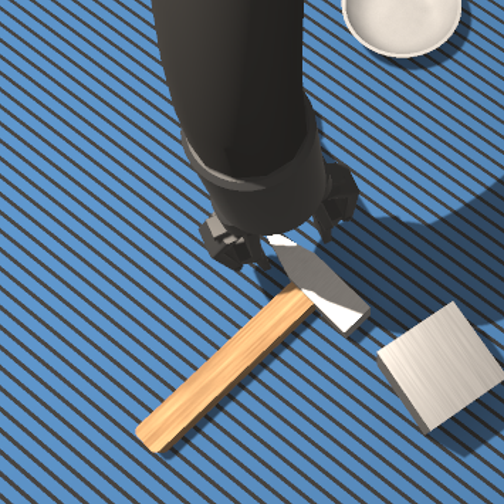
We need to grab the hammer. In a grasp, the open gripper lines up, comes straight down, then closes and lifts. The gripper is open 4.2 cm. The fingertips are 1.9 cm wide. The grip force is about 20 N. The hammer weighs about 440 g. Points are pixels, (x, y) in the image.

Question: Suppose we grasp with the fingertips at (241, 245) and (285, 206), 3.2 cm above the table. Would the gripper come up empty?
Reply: Yes
